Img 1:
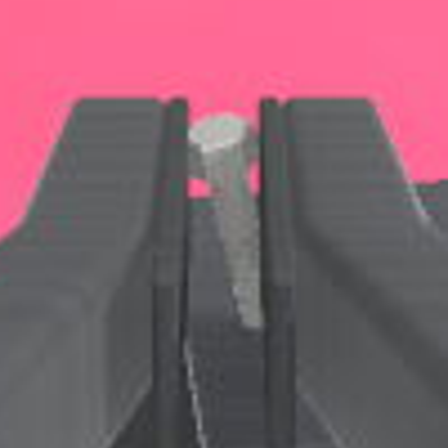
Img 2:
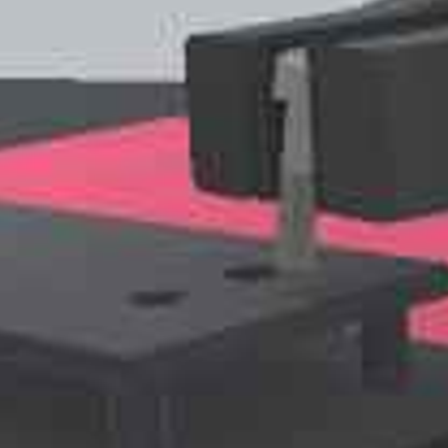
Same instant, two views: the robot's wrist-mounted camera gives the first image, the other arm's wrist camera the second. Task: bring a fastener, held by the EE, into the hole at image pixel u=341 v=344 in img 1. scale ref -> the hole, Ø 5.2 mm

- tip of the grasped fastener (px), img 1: (261, 316)
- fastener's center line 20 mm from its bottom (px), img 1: (216, 133)
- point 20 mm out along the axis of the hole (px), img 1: (346, 154)
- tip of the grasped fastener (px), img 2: (292, 264)
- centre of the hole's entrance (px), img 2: (253, 272)
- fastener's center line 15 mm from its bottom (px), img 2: (308, 113)
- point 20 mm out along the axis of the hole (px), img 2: (241, 70)
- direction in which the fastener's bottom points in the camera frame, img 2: [-0.06, 0.96, 0.28]
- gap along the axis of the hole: 2.1 mm
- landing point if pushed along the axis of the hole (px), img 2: (293, 285)
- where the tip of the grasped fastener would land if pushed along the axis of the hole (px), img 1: (261, 336)
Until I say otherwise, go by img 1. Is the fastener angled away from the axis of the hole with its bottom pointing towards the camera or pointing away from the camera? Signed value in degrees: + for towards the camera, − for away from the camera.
-2
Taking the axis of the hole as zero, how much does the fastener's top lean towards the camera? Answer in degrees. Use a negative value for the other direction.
2
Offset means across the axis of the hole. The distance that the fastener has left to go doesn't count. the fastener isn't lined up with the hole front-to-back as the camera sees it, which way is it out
back, away from the camera
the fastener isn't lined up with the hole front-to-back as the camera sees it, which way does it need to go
forward, toward the camera
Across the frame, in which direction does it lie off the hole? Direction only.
left
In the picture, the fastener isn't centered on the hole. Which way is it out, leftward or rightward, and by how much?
Leftward, 7.8 mm
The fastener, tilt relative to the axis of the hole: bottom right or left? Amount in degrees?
right, 13°
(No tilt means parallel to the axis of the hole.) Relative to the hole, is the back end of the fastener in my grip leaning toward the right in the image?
No
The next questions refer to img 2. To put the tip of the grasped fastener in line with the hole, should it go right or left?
left
